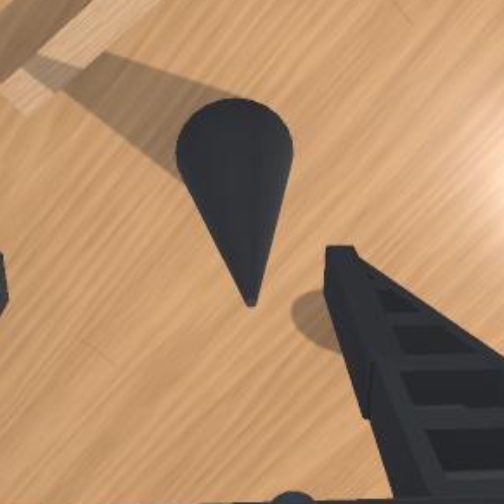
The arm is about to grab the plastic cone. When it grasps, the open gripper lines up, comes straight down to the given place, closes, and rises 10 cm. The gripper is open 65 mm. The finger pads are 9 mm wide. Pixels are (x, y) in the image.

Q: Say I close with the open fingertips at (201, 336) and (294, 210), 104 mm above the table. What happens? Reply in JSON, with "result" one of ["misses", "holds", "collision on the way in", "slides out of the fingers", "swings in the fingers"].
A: {"result": "holds"}
